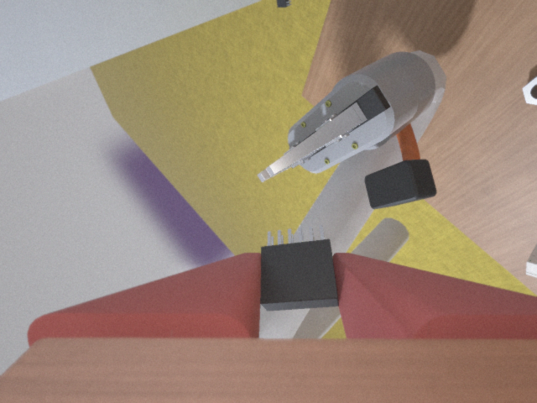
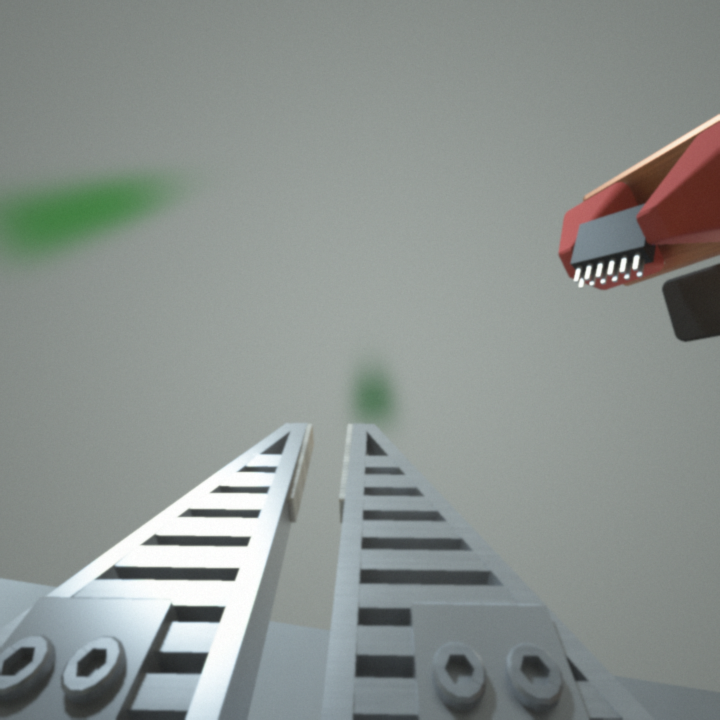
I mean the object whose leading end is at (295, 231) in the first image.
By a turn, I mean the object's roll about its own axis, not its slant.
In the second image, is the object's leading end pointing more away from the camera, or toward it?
toward
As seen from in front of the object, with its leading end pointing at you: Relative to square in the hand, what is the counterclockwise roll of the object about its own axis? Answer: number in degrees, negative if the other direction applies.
-14
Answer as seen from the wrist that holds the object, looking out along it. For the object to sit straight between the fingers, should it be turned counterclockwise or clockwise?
clockwise
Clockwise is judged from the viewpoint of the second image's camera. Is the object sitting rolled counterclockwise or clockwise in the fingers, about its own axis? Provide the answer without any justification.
clockwise
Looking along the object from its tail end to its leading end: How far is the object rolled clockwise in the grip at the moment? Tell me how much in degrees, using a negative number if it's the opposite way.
-14
